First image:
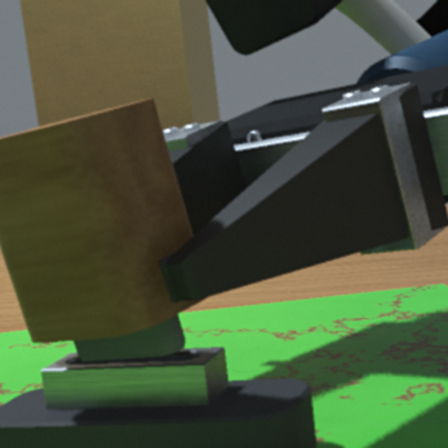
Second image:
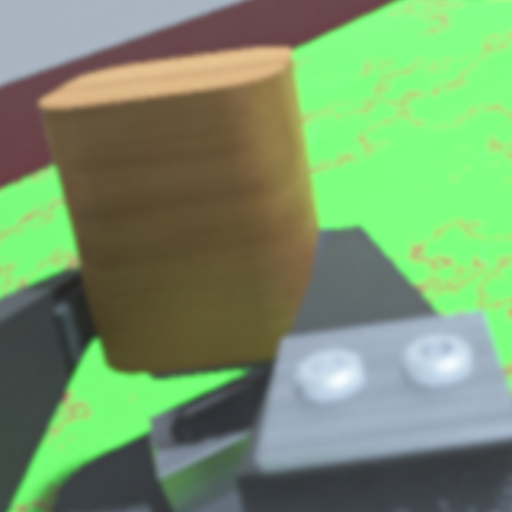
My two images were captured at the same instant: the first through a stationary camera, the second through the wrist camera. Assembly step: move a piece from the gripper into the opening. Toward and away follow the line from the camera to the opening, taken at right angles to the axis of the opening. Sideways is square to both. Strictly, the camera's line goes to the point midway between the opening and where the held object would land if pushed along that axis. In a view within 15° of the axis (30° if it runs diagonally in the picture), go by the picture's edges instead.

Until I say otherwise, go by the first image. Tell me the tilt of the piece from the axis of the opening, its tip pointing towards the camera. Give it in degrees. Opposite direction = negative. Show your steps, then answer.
If it were straight, the piece would be seen about 77° from end-on
It's seen about 77° from end-on
Its top leans 77 - 77 = 0°
So: 0
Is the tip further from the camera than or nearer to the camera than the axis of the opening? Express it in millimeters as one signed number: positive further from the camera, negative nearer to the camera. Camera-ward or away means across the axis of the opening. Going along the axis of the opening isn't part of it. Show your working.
The first image: tip at (132, 353), opening at (133, 357)
The second image: tip at (231, 361), opening at (263, 391)
Let g be the gap along the axis, d the offset away from the first image's camera, and s the offset to the right in the first image
s ≈ -0.2 mm
In the first image it looks 1.0 mm out along the axis: 0.97 g + 0.22 d = 1.0
In the second image it looks 6.9 mm out along the axis: 0.8 g - 0.54 d - 0.26 s = 6.9
Solving: g = 2.9 mm, d = -8.3 mm
So: -8.3
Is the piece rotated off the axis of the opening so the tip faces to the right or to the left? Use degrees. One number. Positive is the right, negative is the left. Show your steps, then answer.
Tip at (132, 353)
50 mm back along its center line: (62, 131)
If it were straight, that would be at (101, 125)
The difference has a component of 38.9 px to the left
At about 4.83 px/mm, that's 38.9 / 4.83 = 8.1 mm
Its top leans asin(8.1 / 50) = 9° that way, so its tip points to the right
So: +9
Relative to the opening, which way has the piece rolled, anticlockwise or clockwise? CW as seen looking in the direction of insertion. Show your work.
Across its tip, its midline runs from (122, 358) to (142, 347)
Matched to the opening, that would run from (126, 358) to (137, 348)
So it's rolled about 21° clockwise
So: clockwise
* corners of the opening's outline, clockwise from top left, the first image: (62, 364), (77, 355), (204, 350), (192, 359)
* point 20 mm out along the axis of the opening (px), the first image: (122, 272)
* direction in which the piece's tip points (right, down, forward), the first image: [0.25, 0.94, 0.25]
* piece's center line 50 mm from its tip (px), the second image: (175, 86)
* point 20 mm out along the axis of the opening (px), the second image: (227, 294)
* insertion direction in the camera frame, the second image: [0.25, 0.90, 0.36]
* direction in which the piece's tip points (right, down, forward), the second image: [0.13, 0.96, 0.25]
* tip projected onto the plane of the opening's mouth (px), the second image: (236, 374)
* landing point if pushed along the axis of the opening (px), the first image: (134, 366)
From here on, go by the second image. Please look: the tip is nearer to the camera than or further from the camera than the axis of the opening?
further
